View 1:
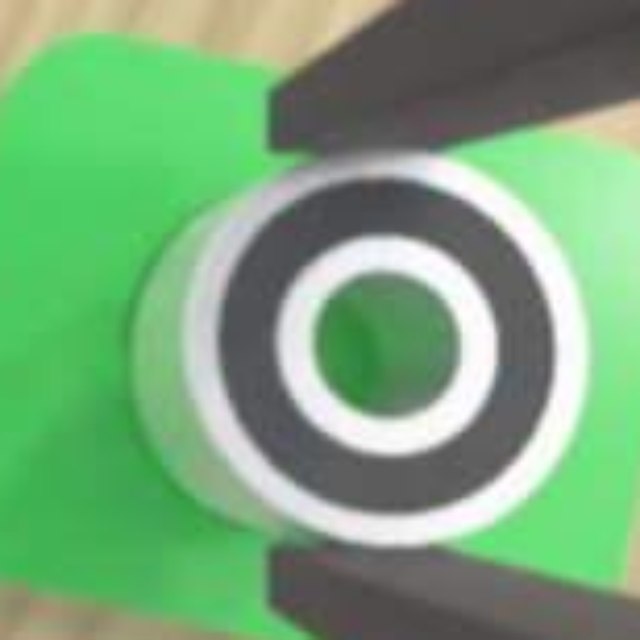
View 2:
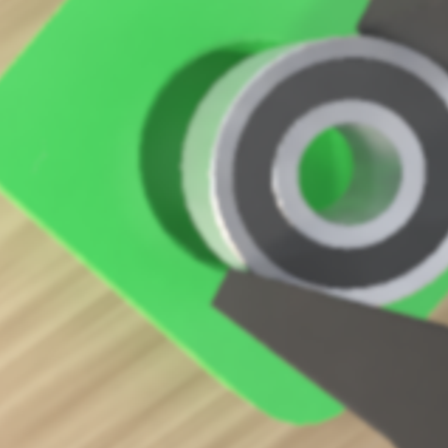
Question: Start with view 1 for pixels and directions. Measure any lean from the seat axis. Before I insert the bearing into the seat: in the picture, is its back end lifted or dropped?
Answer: Lifted
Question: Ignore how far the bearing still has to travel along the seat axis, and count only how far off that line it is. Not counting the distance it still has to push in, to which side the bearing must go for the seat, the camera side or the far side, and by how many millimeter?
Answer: To the far side, 3 mm.
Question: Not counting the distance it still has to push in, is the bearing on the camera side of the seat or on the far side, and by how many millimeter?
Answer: On the camera side, 3 mm.
